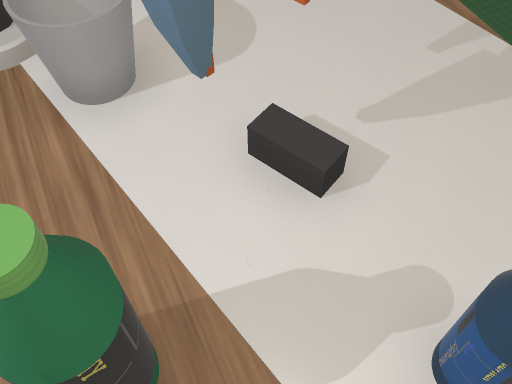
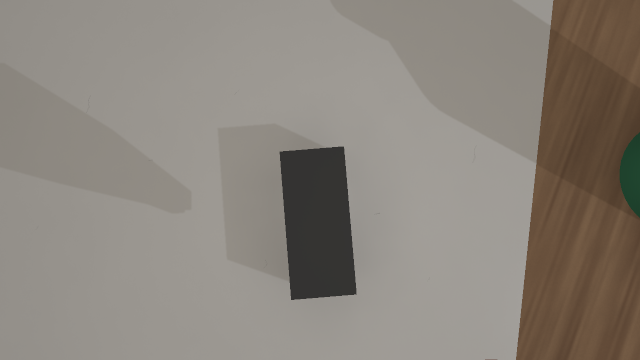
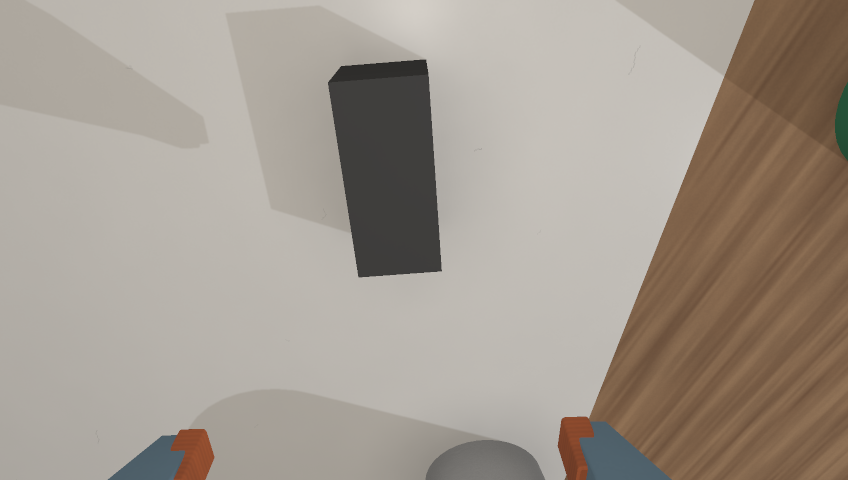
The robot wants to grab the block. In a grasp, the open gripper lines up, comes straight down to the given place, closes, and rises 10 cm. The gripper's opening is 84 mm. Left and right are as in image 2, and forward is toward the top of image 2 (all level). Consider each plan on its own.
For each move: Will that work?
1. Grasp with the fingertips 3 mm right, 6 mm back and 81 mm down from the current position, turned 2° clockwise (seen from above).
No
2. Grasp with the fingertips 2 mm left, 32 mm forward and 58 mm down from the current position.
No
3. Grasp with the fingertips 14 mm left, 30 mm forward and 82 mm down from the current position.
Yes
